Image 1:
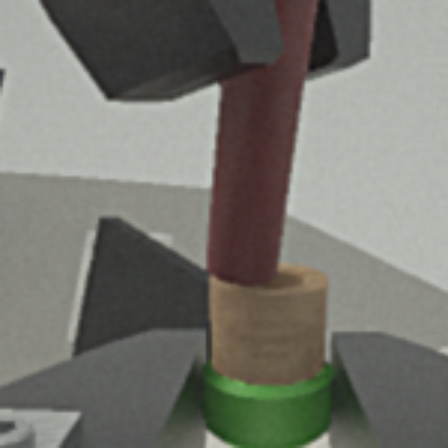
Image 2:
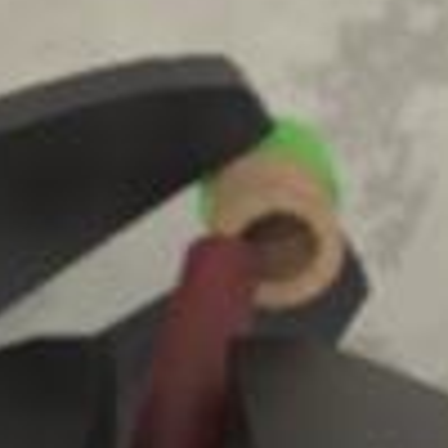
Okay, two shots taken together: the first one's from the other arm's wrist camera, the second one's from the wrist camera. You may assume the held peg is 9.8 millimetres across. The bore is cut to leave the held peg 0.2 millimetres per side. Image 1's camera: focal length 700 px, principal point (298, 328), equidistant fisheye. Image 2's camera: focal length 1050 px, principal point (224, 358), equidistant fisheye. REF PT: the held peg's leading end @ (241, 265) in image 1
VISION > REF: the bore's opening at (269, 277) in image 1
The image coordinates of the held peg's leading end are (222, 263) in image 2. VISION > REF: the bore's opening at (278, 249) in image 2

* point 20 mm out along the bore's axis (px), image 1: (272, 137)
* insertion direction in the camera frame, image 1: [-0.03, 0.94, 0.35]
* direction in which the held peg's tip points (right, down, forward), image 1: [-0.13, 0.79, 0.60]
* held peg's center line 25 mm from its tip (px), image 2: (185, 415)
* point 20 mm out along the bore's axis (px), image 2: (293, 332)
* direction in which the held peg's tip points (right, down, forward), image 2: [0.16, -0.72, 0.68]
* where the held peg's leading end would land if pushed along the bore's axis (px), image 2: (221, 250)
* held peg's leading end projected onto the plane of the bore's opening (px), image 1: (241, 290)
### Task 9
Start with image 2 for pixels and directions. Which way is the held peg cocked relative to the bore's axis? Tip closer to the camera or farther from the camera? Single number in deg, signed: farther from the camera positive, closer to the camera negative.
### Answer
-12
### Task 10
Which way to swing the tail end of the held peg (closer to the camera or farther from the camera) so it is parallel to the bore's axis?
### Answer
closer
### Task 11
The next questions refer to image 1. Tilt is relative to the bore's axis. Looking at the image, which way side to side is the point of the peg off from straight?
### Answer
Left
